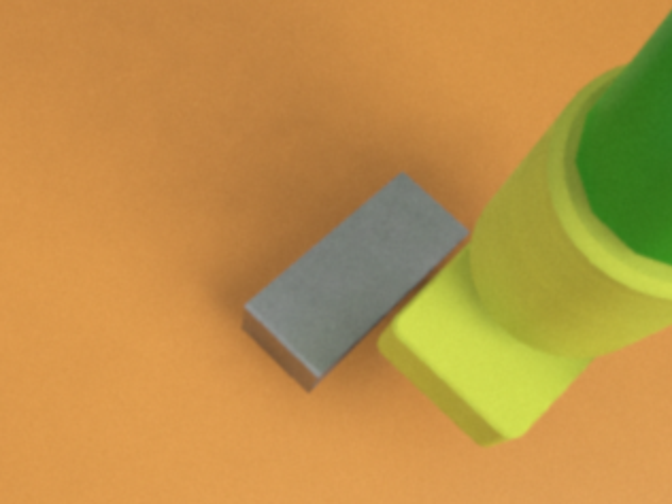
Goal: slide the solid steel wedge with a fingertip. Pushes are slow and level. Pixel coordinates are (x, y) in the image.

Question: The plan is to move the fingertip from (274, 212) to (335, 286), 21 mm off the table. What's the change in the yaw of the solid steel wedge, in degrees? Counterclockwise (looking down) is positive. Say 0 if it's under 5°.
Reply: 0

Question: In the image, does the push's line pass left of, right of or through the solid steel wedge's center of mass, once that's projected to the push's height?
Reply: Through it

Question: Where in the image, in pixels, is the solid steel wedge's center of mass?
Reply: (336, 295)
